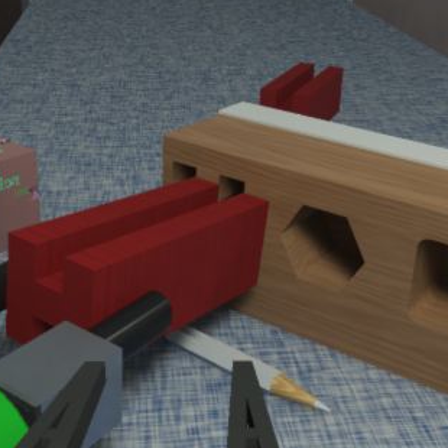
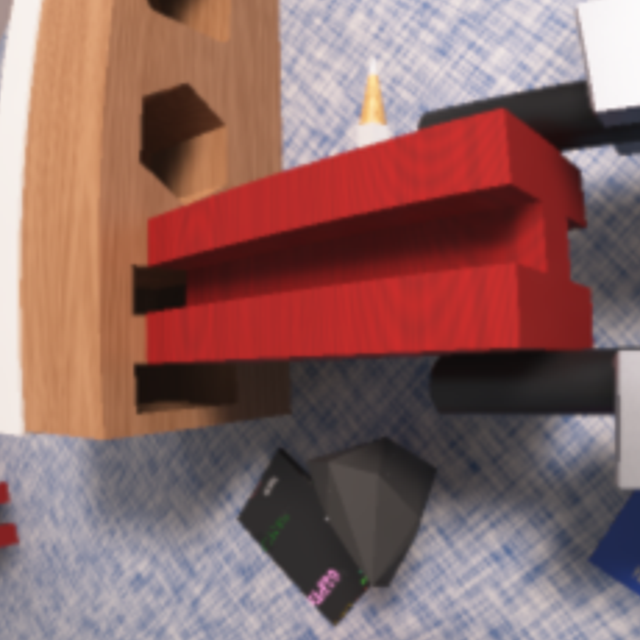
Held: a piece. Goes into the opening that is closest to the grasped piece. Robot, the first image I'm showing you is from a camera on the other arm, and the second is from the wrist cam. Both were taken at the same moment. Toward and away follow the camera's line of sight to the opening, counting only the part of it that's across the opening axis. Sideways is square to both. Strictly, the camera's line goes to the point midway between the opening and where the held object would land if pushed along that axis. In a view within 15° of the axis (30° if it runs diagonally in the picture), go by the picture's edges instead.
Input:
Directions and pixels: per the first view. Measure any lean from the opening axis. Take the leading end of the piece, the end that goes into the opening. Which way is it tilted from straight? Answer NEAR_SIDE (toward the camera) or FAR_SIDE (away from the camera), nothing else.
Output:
FAR_SIDE
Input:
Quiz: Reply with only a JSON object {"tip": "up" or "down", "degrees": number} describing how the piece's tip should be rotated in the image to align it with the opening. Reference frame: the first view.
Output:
{"tip": "up", "degrees": 5.1}
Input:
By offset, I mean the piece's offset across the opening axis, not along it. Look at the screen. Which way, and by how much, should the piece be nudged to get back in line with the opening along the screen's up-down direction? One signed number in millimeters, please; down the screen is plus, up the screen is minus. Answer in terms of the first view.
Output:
-11.7 mm
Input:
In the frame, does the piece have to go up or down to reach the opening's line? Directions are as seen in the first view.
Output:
It has to go up in the frame.
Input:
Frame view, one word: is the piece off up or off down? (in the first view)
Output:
down
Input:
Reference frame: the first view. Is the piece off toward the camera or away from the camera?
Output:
toward the camera
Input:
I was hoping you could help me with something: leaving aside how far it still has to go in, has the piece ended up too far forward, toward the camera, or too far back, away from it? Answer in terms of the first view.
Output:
forward
